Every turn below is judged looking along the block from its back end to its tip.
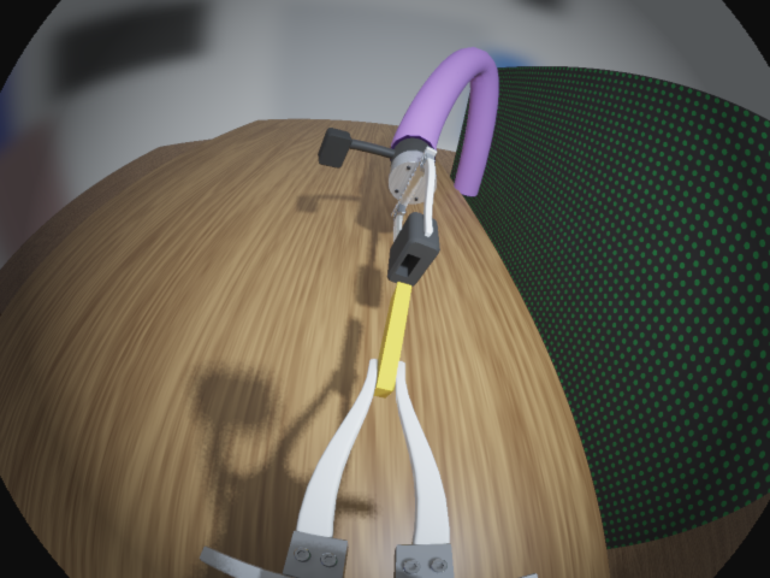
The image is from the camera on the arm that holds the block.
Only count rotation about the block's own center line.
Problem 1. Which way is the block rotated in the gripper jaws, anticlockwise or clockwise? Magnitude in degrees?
clockwise, 11°
